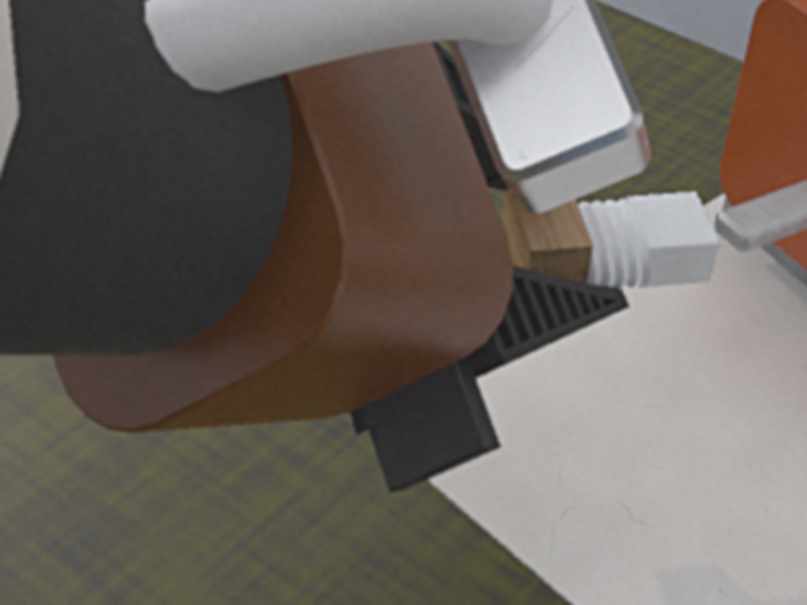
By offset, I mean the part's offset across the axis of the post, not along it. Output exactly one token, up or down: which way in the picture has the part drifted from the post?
up
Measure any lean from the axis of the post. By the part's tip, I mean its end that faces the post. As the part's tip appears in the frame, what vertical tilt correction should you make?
Tip tilted up
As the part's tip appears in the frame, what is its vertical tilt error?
Tip tilted down
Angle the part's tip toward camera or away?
away
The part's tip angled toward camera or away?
toward
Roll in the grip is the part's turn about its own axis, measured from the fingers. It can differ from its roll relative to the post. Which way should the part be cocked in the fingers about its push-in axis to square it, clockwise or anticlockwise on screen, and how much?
clockwise, 29°
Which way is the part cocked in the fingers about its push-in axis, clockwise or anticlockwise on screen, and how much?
anticlockwise, 29°
